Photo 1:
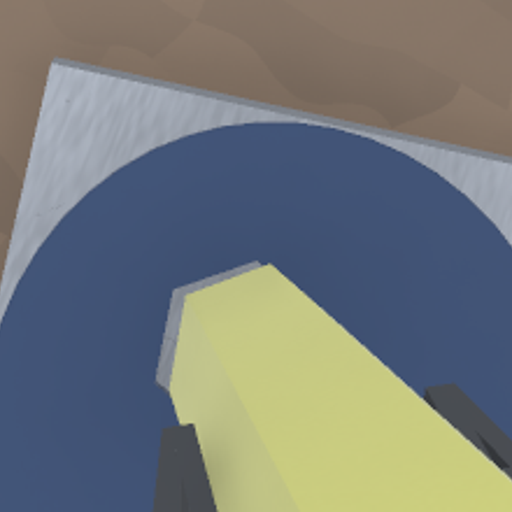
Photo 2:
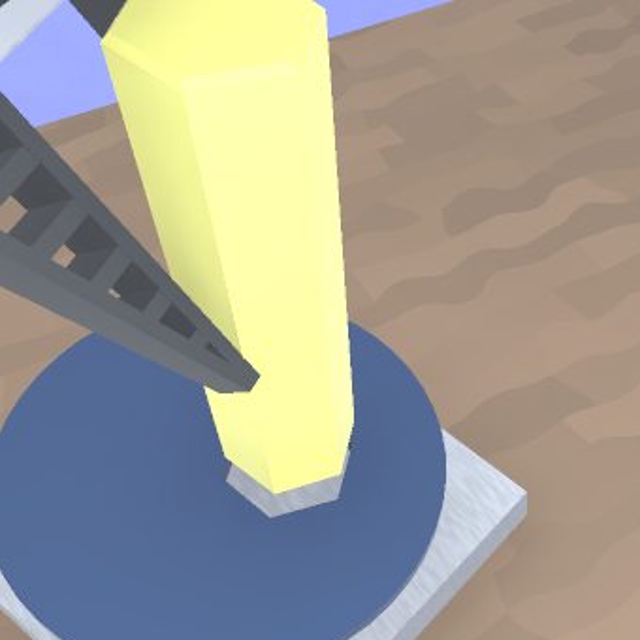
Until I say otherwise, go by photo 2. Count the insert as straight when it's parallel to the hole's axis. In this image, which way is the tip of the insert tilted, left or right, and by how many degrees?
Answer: Right, 2 degrees
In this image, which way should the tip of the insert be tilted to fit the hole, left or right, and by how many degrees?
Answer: Left, 2 degrees
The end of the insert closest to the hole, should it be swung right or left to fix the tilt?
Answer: It should be swung left.
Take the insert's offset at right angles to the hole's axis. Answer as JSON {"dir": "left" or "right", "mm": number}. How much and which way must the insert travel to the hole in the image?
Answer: {"dir": "left", "mm": 1.3}
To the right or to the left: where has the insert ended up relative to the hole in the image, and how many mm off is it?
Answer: To the right, 1.3 mm
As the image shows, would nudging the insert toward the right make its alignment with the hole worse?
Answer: Yes
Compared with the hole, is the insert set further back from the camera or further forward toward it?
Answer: Further forward
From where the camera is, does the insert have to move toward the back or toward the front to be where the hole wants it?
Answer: back
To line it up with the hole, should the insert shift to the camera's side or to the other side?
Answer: the other side
